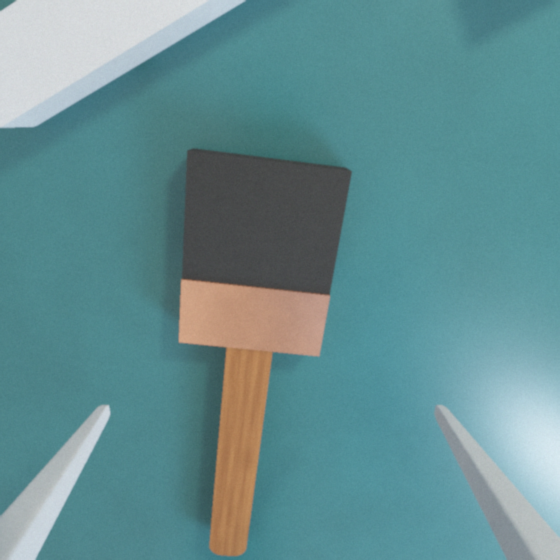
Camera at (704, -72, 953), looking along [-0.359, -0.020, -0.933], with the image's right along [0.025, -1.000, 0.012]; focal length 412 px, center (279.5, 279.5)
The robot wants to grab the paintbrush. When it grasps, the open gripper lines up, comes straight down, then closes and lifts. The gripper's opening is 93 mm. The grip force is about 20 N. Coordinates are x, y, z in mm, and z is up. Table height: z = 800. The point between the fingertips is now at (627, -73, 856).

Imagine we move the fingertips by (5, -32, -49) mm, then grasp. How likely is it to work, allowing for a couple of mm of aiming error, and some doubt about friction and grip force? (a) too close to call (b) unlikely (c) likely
b

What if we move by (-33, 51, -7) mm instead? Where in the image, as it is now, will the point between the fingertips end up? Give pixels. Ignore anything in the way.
(114, 476)

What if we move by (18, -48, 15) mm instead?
(475, 393)

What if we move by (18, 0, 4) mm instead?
(274, 361)

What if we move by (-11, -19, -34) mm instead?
(324, 375)
